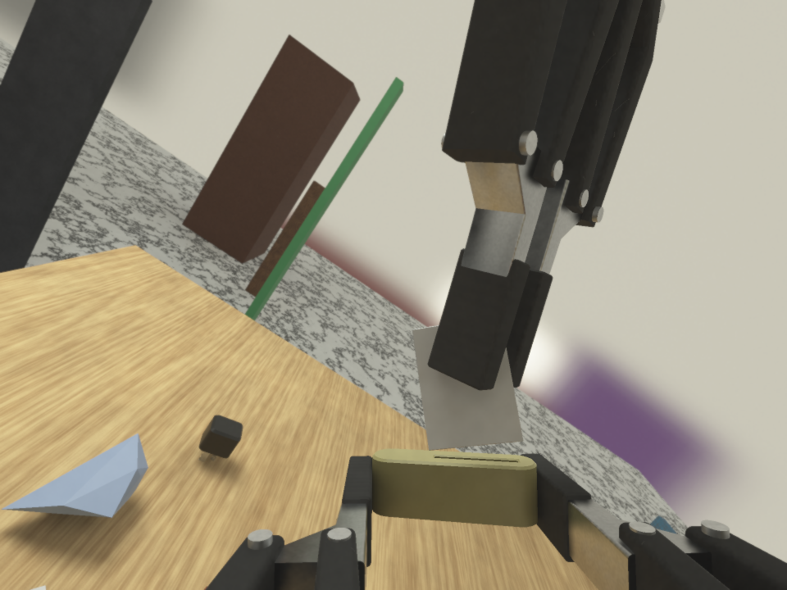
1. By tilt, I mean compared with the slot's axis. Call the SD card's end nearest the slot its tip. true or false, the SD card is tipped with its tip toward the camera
true
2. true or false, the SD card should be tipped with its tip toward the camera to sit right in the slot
false
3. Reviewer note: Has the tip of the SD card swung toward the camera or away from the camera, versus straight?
The tip has swung 5.1° toward the camera.
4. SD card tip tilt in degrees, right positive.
8.8
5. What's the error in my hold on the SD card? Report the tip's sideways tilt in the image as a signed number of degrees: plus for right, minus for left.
8.8°
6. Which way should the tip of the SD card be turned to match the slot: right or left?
Left
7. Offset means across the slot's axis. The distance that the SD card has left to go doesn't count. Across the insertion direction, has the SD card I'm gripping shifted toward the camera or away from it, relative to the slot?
It has shifted toward the camera.
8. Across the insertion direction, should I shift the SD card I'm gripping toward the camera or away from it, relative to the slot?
I should shift it away from the camera.
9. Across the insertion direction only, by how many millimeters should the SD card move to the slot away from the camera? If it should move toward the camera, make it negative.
+17.4 mm
